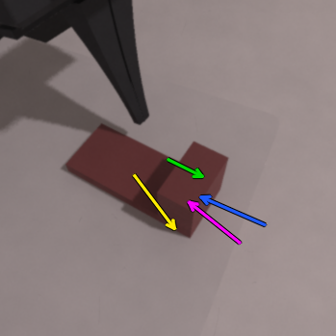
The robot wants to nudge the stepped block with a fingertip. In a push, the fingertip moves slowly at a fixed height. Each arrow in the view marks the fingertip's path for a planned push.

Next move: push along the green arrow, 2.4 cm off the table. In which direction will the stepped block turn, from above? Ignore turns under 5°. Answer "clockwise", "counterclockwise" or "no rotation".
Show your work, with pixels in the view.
The push goes from [168, 159] to [202, 176].
In the view, it goes mostly right.
The center of mass is at [163, 181]. Projected to the push's height, it's at [163, 176].
The push's line passes above the center of mass.
Pushing right, above the center of mass, turns it clockwise.
Answer: clockwise
